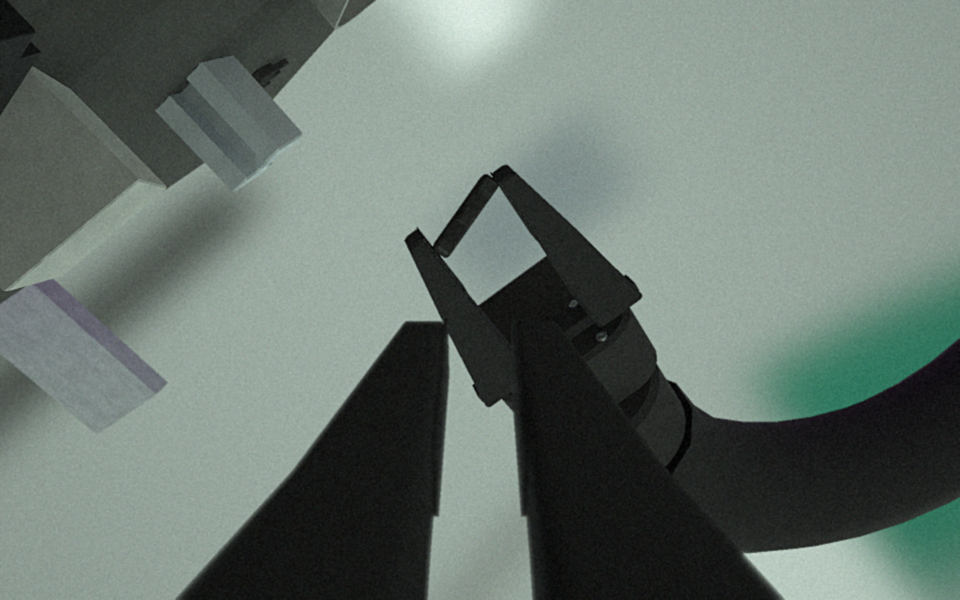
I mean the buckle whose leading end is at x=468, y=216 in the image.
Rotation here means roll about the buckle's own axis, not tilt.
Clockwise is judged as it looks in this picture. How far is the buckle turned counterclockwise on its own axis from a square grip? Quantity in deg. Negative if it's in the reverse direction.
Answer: 18
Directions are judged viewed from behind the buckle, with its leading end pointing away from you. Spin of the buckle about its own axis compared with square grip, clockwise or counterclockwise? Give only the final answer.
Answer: clockwise
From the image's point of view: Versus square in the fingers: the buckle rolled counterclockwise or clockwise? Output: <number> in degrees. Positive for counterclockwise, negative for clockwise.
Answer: 18
